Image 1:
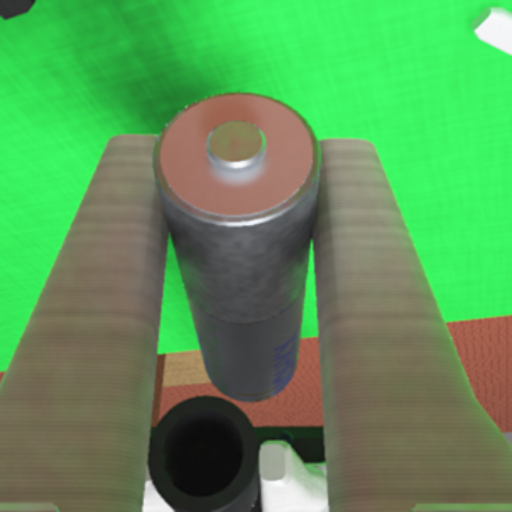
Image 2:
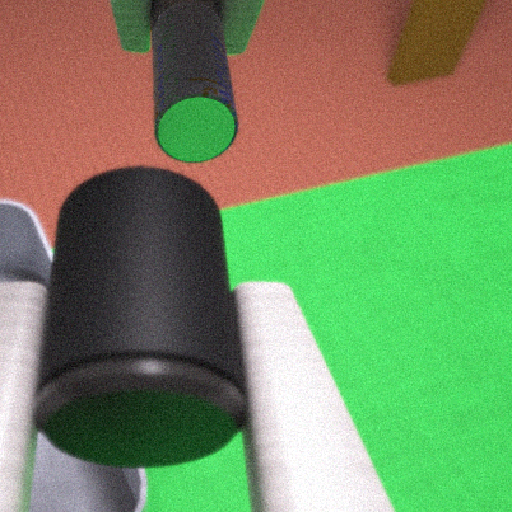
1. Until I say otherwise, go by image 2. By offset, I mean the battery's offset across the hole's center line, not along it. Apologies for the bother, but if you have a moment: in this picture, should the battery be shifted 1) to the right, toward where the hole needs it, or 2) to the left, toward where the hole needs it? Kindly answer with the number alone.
2
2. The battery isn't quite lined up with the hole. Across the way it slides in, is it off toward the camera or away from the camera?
away
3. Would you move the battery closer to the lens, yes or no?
Yes
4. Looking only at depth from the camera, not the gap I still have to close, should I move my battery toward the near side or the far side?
Toward the near side.
